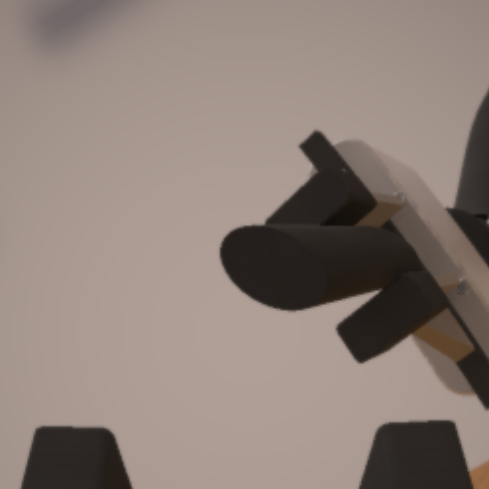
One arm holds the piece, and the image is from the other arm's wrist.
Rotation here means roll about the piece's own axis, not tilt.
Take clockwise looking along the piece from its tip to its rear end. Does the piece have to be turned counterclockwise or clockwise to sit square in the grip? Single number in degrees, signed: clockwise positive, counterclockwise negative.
+31
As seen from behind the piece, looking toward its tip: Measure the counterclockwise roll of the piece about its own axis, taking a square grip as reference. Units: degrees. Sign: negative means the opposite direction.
-31
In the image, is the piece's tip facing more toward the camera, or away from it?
toward
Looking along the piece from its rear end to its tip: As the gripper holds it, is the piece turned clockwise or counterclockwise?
clockwise
